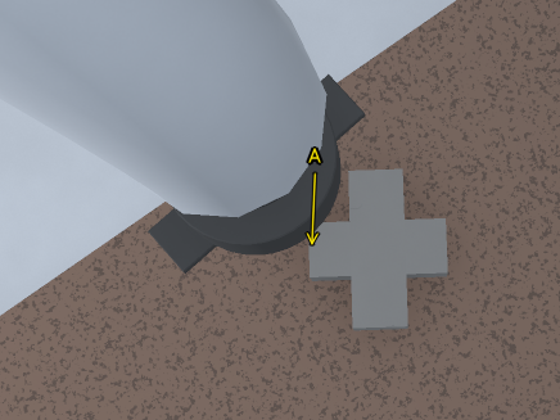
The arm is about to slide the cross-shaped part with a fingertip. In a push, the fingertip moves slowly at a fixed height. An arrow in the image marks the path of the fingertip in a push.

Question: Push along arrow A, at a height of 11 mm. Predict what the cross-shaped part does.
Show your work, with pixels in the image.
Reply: The push goes from (315, 173) to (312, 243).
In the image, it goes mostly down.
The center of mass is at (378, 250).
The push's line passes left of the center of mass.
Pushing down, left of the center of mass, turns it counterclockwise.
Answer: It slides, and turns counterclockwise by about 15° (seen from above).
